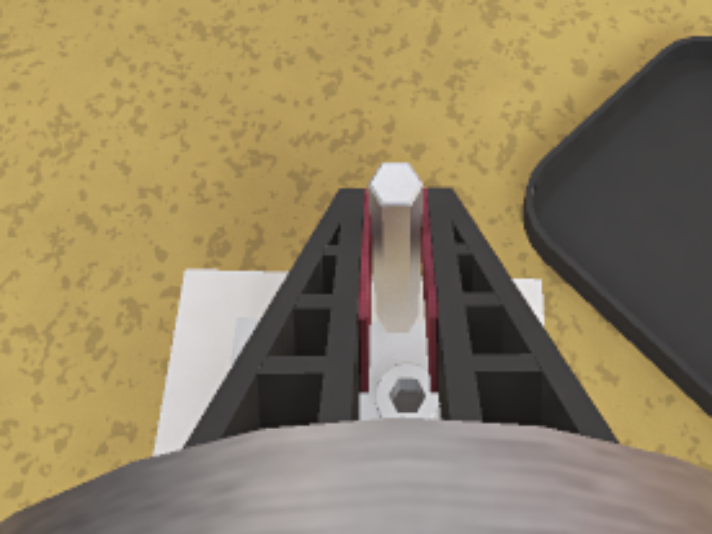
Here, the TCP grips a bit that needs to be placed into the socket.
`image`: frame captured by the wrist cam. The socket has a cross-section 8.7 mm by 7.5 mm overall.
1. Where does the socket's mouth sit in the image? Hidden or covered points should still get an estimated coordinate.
(407, 395)

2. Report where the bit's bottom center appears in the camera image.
(397, 315)

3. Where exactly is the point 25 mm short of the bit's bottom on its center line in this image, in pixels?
(396, 262)

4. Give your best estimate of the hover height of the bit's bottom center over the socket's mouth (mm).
52.5

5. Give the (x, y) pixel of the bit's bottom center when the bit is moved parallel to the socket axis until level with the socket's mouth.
(403, 395)

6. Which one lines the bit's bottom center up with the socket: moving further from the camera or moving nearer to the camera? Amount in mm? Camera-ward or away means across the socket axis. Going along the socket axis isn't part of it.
0.0 mm
